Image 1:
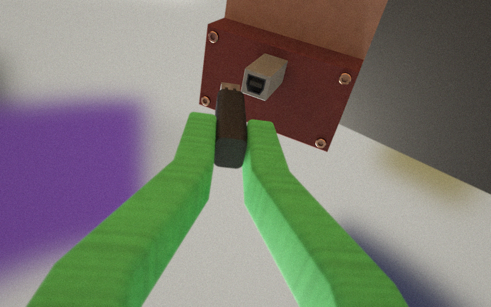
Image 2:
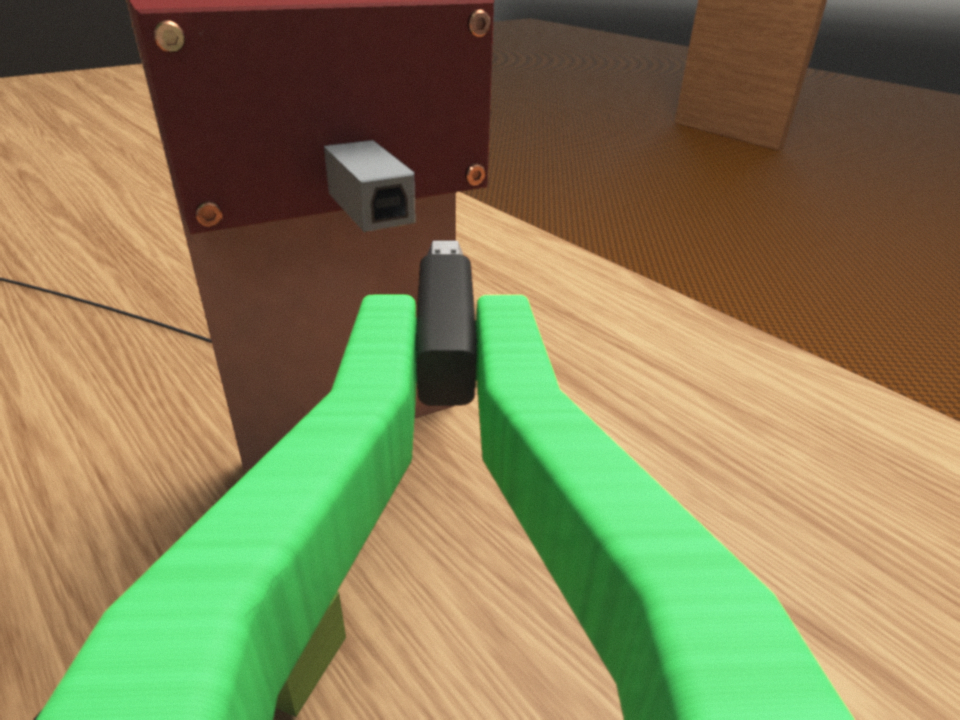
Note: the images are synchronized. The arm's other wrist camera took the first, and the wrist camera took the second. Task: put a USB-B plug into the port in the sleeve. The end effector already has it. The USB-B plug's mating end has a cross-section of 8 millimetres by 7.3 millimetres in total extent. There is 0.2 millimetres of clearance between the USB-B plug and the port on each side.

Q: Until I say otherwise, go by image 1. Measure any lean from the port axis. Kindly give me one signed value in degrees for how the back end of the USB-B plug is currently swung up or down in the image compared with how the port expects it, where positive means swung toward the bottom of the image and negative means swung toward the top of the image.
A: +4.2°
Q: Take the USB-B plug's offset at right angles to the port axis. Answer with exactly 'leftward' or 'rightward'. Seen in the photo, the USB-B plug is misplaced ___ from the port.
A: leftward
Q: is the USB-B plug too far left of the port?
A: yes
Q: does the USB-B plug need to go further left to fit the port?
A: no
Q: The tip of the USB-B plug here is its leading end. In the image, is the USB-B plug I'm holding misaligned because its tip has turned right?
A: No
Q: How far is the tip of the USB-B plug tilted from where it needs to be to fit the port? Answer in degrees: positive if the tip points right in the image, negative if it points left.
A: -24.7°
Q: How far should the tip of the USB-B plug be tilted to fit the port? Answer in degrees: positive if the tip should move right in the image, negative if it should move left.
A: +24.7°
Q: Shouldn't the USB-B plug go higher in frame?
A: No
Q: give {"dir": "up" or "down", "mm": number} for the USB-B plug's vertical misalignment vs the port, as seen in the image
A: {"dir": "up", "mm": 5}
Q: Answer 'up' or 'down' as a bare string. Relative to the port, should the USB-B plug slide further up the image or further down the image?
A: down
